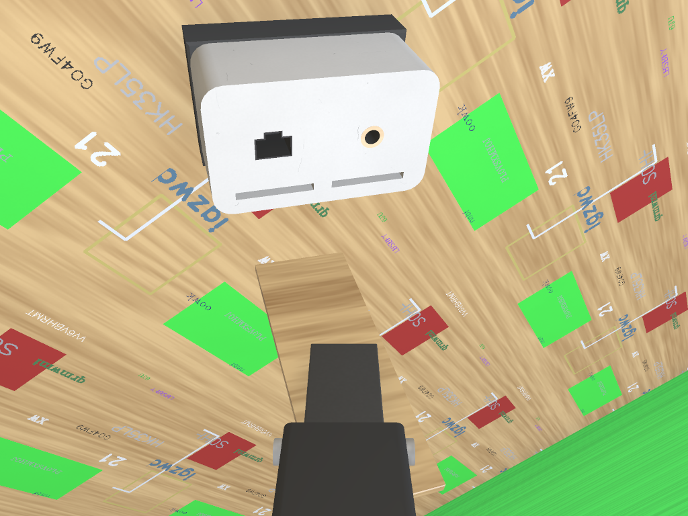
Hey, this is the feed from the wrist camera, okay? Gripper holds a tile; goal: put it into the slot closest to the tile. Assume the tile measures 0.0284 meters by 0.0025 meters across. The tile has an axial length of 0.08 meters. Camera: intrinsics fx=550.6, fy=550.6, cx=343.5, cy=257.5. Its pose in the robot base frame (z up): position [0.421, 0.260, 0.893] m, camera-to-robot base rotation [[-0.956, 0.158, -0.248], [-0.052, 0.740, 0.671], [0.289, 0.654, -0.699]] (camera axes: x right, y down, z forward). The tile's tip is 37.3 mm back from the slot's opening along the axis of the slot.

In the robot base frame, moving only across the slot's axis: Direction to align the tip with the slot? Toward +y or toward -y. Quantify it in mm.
1 mm -y

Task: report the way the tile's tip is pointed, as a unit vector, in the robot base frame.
[0.00, 0.00, -1.00]

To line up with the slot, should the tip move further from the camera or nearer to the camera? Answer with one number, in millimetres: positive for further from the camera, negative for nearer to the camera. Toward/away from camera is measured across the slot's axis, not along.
-1
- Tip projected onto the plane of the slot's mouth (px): [275, 193]
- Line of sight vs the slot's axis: 37°
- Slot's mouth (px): [275, 191]
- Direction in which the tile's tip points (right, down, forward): [-0.29, -0.65, 0.70]

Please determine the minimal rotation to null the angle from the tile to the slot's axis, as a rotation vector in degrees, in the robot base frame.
[0, 0, 0]
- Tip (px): [299, 260]
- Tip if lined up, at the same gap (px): [299, 258]

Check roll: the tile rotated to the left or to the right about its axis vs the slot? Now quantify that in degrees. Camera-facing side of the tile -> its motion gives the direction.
1° right
